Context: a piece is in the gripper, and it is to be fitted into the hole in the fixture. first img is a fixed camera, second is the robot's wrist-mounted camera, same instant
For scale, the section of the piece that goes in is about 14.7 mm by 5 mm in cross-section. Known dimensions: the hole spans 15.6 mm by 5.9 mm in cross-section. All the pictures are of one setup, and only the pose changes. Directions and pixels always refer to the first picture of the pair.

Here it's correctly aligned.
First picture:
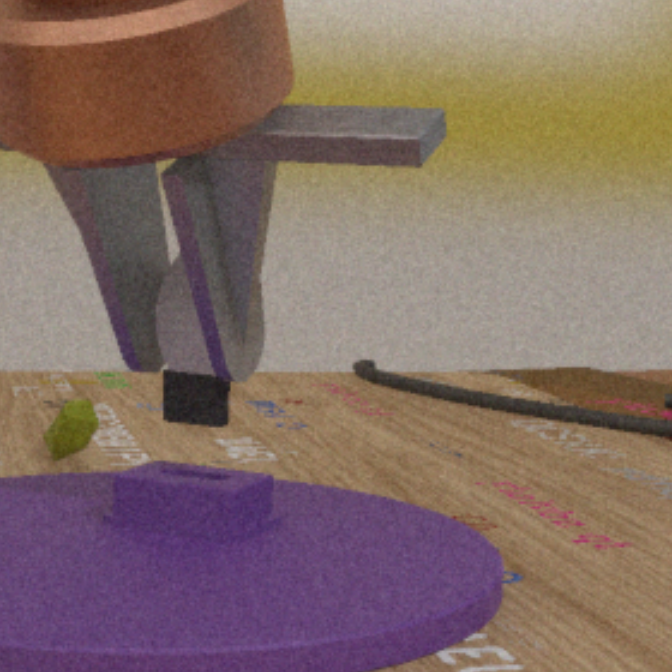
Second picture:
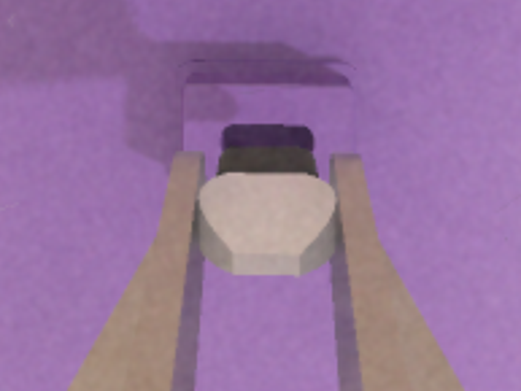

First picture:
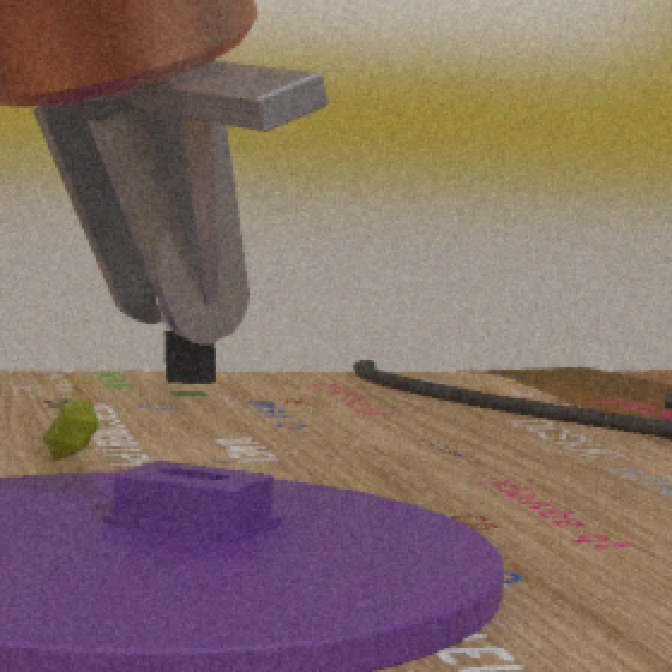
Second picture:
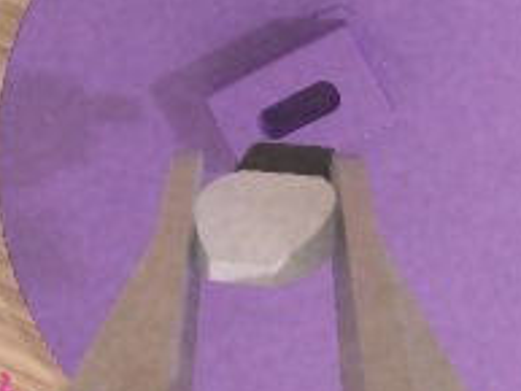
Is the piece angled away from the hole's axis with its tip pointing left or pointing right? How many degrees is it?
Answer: right, 4°
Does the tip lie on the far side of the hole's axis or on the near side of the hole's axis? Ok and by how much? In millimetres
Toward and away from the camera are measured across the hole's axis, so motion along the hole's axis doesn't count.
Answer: near side, 1.4 mm
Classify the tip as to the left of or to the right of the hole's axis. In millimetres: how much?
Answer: left, 1.2 mm
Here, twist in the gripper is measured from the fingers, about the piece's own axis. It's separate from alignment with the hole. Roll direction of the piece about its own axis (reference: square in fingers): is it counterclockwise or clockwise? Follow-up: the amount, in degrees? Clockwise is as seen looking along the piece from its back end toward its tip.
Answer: 0°
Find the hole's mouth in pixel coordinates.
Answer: (194, 474)
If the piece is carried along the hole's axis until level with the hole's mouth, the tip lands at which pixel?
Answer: (188, 475)
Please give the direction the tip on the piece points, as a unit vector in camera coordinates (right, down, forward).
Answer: [0.03, 1.00, 0.06]

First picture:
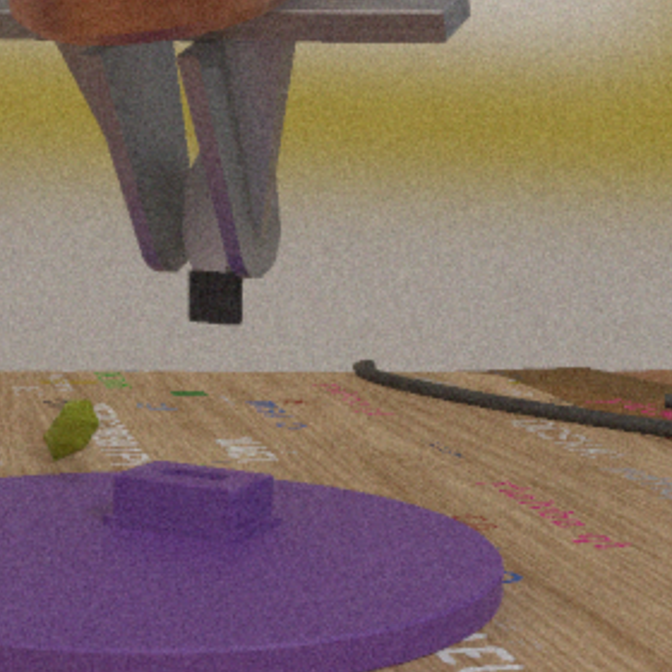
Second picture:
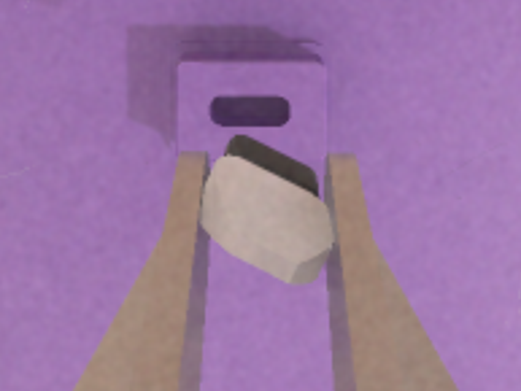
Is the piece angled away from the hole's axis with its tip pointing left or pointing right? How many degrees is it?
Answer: right, 1°
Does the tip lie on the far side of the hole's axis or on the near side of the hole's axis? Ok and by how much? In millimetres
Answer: near side, 2.0 mm
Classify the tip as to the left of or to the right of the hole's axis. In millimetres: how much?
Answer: right, 3.4 mm
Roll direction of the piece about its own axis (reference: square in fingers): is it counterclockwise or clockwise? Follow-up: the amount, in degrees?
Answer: clockwise, 25°
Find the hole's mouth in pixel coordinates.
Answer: (194, 474)
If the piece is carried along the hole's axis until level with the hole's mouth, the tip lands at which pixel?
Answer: (210, 476)
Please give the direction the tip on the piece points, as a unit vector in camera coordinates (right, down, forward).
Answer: [-0.02, 0.99, 0.11]
